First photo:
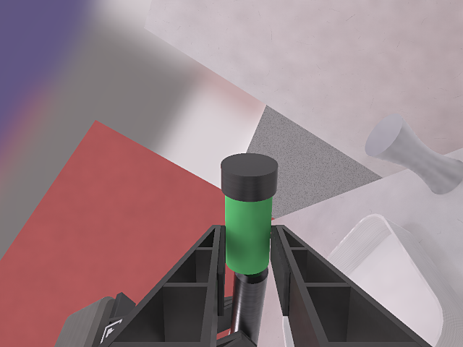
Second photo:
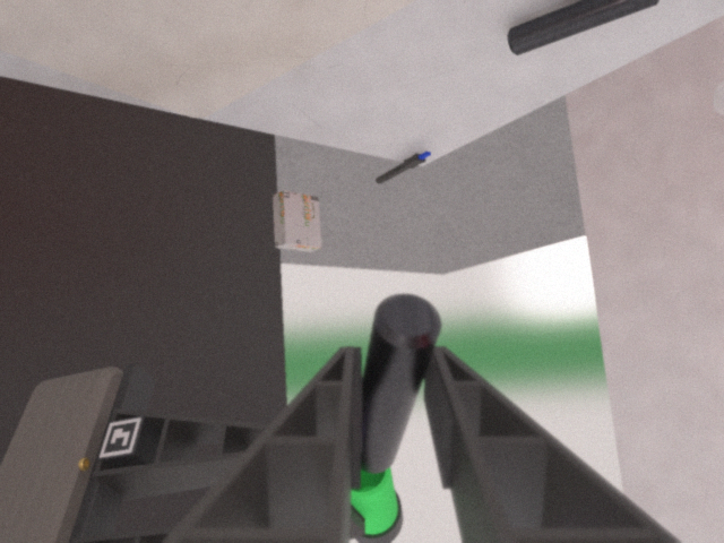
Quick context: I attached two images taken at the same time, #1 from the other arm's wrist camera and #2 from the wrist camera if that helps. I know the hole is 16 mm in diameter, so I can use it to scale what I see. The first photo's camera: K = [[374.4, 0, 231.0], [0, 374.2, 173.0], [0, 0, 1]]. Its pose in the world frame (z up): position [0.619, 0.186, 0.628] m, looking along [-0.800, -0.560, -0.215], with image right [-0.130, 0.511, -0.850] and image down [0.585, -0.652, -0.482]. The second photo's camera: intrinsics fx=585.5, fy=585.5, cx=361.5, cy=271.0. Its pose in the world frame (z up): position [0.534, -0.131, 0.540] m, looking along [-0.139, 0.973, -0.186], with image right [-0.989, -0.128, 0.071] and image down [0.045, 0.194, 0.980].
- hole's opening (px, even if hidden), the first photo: (247, 259)
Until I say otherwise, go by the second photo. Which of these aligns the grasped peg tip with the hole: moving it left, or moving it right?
left
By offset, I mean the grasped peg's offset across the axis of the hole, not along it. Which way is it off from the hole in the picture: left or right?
Right
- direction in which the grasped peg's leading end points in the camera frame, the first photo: [0.04, -0.79, -0.61]
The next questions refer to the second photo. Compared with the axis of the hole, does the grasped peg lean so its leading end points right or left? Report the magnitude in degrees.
11.2 degrees left
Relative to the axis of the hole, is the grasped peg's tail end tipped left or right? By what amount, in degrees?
11.2 degrees right
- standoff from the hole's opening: 7 mm
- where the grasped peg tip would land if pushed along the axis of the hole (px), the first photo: (252, 254)
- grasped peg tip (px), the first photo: (251, 266)
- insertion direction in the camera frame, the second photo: [0.11, 0.67, 0.73]
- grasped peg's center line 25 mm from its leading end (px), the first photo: (248, 298)
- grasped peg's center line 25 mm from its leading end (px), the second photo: (381, 417)
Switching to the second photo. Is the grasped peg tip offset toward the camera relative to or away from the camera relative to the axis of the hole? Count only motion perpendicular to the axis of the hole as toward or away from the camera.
away
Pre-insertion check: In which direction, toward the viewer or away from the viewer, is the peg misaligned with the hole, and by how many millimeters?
Away from the viewer, 1 mm
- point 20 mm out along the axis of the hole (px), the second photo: (354, 441)
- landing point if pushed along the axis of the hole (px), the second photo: (374, 461)
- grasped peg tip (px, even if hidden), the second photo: (372, 451)
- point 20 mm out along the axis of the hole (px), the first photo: (246, 294)
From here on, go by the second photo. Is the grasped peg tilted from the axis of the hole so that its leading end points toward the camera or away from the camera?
away
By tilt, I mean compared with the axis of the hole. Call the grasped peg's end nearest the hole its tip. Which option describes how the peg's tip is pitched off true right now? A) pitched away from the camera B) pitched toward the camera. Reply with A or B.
A
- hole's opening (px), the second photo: (362, 468)
